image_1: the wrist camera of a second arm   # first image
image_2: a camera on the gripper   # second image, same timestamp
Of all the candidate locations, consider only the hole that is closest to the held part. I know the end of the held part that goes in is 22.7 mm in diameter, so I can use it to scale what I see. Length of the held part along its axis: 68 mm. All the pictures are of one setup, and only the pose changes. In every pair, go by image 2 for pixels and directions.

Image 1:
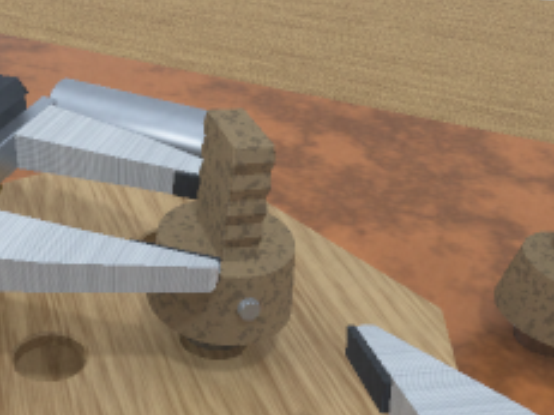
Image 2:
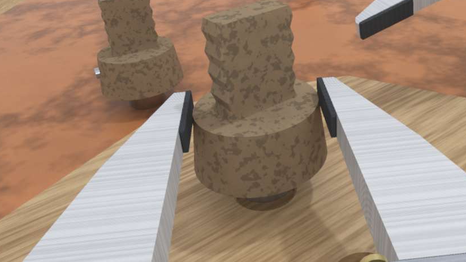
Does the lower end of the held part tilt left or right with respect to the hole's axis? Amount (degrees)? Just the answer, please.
0°
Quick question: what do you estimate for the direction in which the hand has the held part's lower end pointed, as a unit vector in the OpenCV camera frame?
[0.08, 0.86, 0.50]

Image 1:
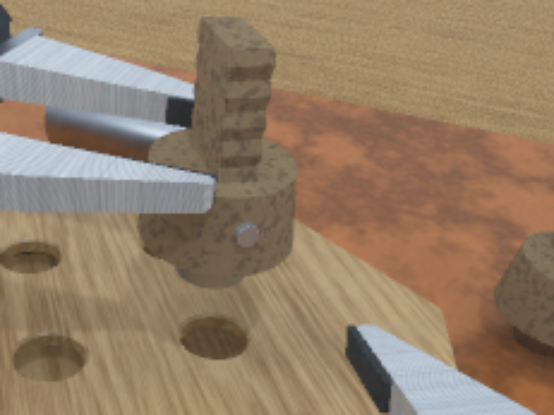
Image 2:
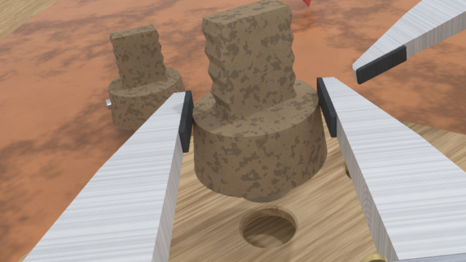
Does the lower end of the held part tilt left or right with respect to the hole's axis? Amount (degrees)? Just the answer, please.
0°
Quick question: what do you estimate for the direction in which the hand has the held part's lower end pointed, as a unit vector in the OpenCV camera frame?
[0.08, 0.86, 0.50]

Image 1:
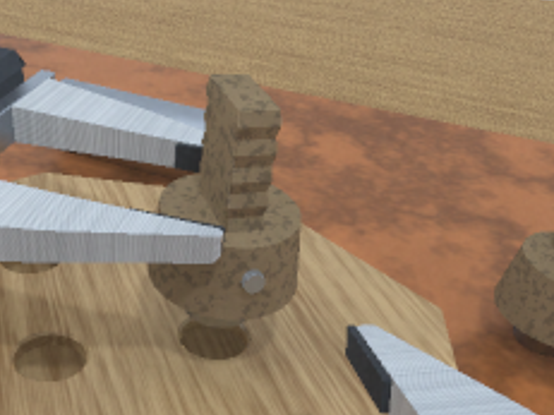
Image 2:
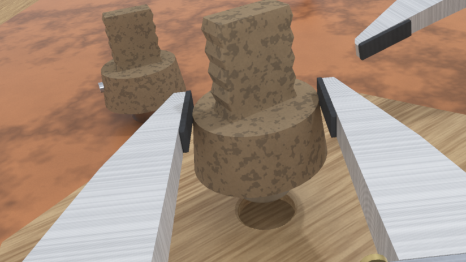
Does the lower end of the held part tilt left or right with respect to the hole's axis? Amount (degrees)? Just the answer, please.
0°
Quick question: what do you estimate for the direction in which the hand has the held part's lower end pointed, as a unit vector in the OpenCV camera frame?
[0.08, 0.86, 0.50]

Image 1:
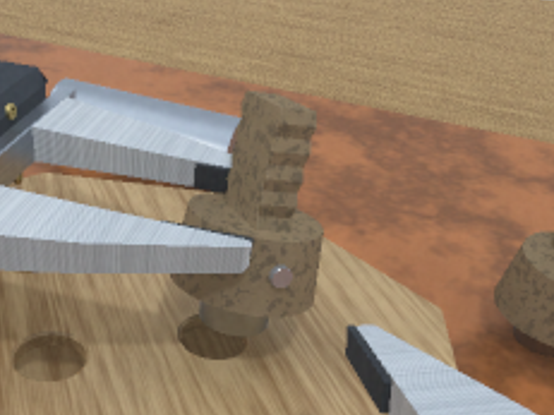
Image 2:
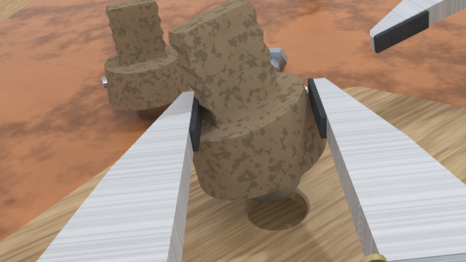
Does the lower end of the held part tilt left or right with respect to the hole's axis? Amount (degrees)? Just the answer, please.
Right, 13°
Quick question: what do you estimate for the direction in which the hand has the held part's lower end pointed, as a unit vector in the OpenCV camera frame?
[0.30, 0.84, 0.46]

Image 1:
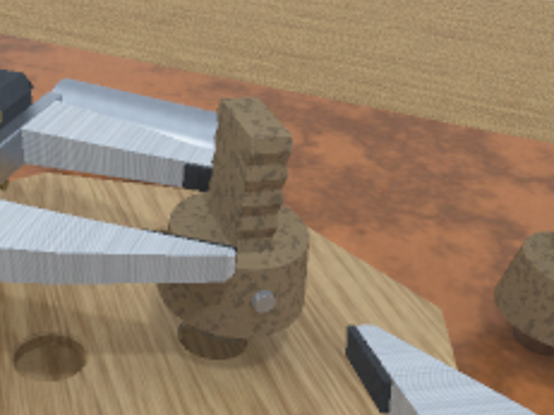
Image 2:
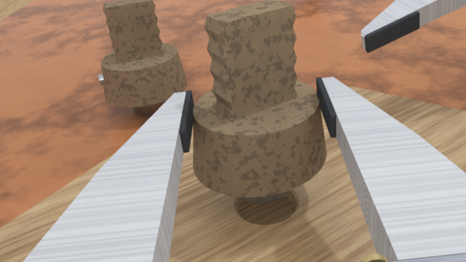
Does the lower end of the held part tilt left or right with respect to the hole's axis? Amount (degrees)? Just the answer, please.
Left, 1°
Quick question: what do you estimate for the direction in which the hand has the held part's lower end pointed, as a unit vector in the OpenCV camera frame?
[0.05, 0.87, 0.48]

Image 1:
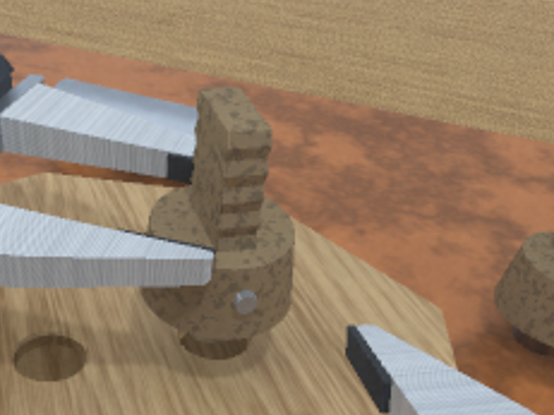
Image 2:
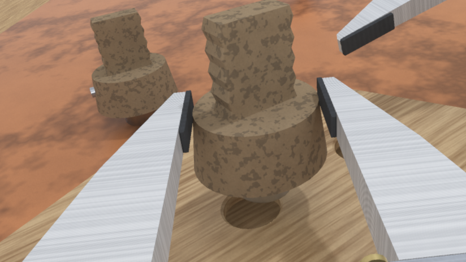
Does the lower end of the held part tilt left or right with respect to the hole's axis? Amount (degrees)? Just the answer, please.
Left, 2°
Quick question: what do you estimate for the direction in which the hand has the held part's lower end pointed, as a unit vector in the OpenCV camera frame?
[0.08, 0.87, 0.50]
